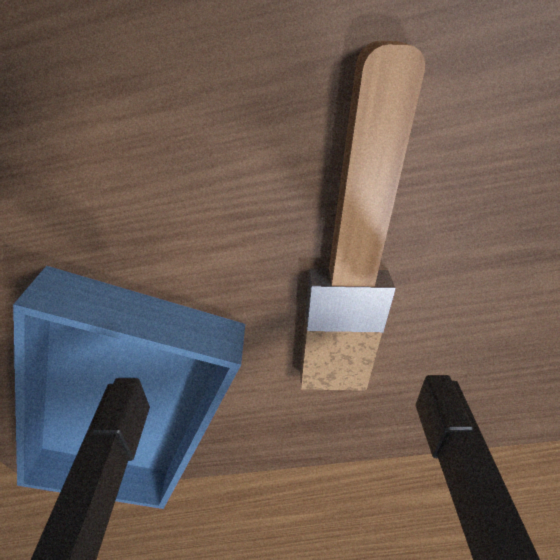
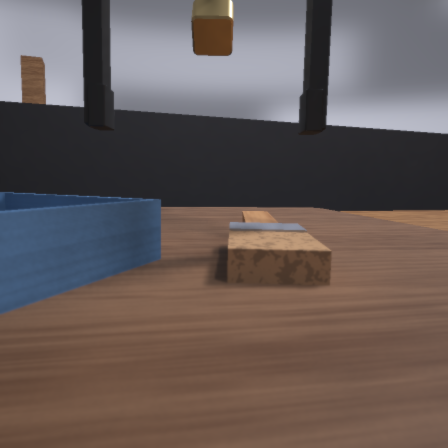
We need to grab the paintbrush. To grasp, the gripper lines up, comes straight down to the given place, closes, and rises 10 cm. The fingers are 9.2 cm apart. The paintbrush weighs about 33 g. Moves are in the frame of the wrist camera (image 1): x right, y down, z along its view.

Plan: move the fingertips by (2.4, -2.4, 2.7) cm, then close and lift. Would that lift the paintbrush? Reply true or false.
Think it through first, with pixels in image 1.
Open fingertips: (228, 314) and (453, 312)
Their height above the table: 2.2 cm
Way in: clear.
Between the pads: nothing. They close 0.9 cm short of it.
Answer: false

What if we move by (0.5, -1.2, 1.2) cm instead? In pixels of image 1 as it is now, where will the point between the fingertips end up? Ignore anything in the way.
(294, 348)

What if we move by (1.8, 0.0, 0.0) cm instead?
(336, 391)

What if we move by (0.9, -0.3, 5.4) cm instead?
(299, 350)

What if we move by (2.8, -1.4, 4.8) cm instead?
(343, 330)
